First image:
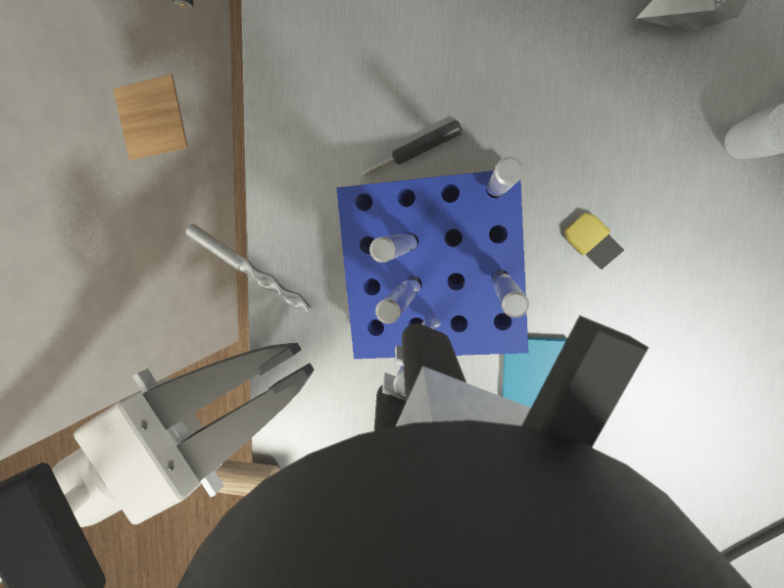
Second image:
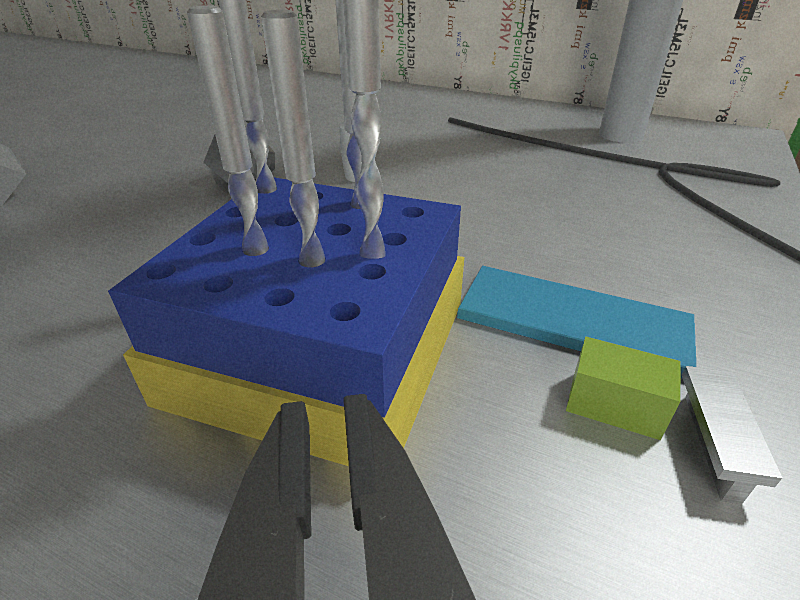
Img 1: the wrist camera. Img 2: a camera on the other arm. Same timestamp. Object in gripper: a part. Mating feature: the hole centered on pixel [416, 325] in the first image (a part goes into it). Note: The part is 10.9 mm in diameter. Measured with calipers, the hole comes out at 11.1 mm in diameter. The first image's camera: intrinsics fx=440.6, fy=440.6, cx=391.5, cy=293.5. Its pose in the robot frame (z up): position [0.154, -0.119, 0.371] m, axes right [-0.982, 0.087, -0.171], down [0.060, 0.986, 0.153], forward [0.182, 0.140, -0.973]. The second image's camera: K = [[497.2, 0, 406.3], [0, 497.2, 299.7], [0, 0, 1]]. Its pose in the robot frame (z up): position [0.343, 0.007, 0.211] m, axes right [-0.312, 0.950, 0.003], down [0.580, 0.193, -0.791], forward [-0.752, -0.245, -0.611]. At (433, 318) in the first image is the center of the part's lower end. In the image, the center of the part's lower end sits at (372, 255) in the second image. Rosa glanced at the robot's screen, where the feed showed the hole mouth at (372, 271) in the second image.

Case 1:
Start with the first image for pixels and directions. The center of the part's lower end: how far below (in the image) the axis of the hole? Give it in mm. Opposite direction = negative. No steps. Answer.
-5.1
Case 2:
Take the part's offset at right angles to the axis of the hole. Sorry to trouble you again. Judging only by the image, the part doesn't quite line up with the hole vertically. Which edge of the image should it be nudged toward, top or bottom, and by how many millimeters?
Bottom, 5.1 mm
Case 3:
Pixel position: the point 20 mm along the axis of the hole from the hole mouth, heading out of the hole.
(412, 333)
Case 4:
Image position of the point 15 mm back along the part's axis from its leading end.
(431, 323)
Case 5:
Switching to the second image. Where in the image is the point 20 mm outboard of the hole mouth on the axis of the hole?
(370, 227)
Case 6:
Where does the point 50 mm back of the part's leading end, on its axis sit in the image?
(367, 137)
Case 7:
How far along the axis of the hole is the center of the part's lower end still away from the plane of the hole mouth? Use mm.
0.2 mm
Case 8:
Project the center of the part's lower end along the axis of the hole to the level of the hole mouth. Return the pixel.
(372, 255)
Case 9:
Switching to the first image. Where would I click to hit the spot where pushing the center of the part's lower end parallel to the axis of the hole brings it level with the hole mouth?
(433, 318)
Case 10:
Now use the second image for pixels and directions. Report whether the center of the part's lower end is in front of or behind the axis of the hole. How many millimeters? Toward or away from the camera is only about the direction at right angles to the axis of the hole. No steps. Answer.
behind, 11.7 mm
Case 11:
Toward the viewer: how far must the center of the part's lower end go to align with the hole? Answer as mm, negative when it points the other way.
11.7
